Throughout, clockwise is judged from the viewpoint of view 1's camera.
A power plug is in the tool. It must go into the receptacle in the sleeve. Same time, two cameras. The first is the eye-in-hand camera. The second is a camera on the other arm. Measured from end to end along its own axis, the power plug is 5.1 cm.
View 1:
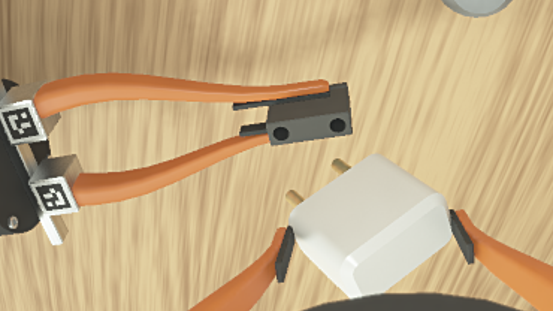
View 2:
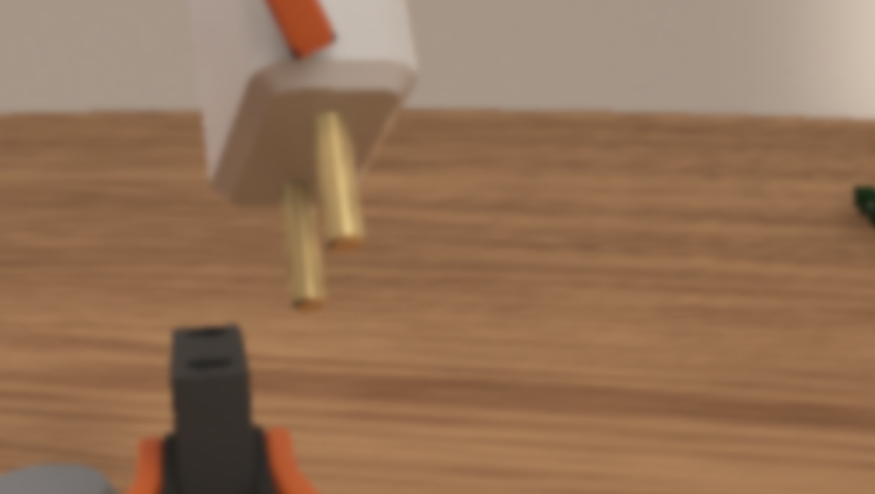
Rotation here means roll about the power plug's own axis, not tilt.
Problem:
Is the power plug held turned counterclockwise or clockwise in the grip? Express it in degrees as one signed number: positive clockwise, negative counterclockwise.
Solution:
-14

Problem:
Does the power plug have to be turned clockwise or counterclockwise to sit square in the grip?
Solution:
Clockwise
